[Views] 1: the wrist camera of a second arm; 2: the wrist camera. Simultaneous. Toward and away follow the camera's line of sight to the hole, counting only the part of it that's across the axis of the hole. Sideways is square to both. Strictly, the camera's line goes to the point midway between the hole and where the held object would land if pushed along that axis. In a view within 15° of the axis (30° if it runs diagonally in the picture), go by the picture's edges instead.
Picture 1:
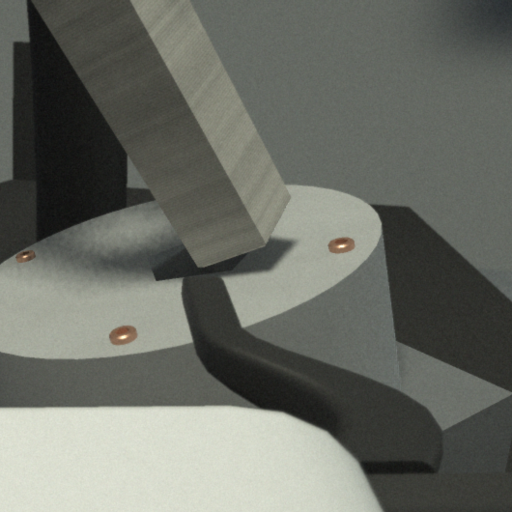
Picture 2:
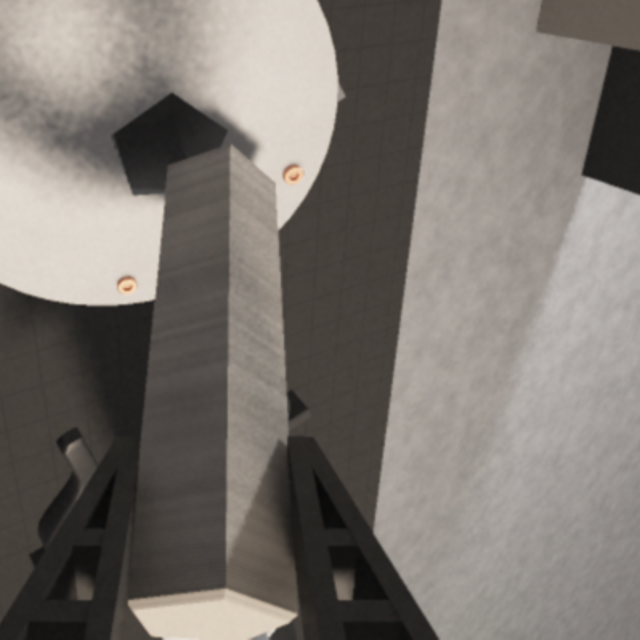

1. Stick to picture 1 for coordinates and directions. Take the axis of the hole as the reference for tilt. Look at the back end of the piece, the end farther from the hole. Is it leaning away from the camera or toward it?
Toward it

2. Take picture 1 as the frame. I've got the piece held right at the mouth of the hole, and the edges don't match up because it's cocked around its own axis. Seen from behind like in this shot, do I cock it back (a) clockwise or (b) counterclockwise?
b

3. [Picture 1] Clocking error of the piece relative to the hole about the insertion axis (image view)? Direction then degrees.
CW 5.2 deg

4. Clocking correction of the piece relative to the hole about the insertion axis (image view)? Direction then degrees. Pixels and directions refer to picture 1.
CCW 5.2 deg

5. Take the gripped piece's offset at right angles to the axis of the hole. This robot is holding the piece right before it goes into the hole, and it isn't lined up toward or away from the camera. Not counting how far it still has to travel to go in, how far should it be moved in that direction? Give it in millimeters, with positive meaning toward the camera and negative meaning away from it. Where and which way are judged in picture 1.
-8.5 mm

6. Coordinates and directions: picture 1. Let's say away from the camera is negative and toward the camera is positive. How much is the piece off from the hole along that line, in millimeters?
+8.5 mm

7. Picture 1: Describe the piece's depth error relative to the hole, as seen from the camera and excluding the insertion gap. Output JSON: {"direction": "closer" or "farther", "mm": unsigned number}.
{"direction": "closer", "mm": 8.5}

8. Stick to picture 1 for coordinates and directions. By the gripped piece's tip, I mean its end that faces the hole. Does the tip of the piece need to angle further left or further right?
Further left

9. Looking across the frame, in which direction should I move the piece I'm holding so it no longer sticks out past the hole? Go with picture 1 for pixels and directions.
To the left.

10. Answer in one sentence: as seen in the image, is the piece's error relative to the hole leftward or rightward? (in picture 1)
Its error is rightward.
